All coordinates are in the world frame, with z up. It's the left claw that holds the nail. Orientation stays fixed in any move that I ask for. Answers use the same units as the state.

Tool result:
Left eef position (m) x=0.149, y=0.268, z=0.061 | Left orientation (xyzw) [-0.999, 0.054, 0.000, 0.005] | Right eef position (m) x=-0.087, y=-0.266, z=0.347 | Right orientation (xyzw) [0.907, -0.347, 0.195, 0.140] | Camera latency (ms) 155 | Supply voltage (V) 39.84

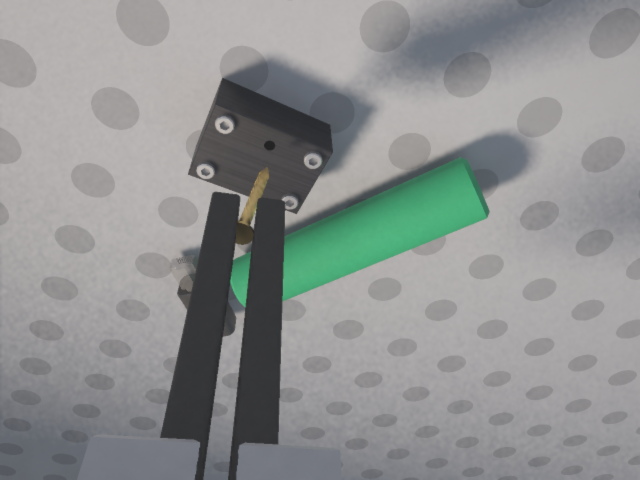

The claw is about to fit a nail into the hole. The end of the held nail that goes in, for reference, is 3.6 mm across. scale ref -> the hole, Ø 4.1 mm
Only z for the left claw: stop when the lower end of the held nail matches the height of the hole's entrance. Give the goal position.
x=0.149, y=0.268, z=0.052
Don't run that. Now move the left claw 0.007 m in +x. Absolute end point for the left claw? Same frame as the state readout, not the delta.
x=0.156, y=0.268, z=0.061
